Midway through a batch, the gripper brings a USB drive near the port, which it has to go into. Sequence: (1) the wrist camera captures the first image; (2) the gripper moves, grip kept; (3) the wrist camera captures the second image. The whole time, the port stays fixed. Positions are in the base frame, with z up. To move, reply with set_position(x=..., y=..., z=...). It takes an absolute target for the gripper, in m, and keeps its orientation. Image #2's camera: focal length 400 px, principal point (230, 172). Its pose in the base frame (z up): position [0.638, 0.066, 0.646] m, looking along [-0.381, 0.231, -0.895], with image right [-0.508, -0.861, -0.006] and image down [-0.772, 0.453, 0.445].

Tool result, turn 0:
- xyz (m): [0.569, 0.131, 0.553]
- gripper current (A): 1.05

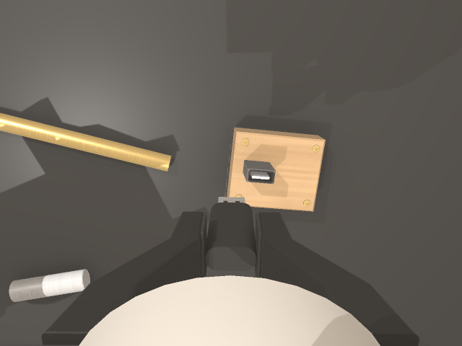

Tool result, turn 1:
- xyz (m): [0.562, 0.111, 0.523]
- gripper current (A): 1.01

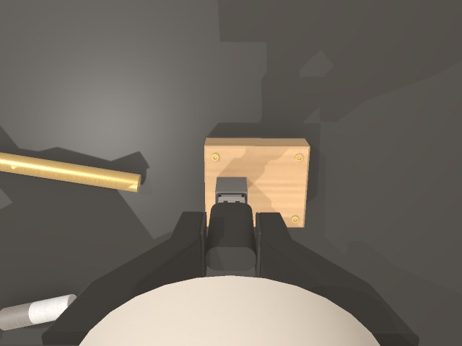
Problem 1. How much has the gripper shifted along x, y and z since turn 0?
[-0.007, -0.020, -0.030]
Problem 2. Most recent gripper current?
1.01 A
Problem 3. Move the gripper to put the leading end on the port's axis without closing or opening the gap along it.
set_position(x=0.562, y=0.111, z=0.523)
